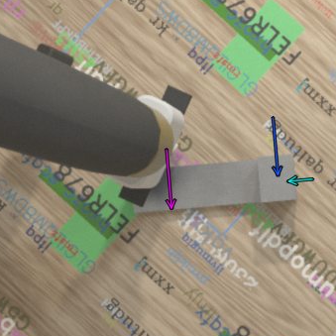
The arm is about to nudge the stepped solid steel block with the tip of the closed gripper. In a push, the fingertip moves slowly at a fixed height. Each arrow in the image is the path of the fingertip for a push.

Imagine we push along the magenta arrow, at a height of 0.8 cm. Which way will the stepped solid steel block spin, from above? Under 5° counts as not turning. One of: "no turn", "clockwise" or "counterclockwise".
counterclockwise
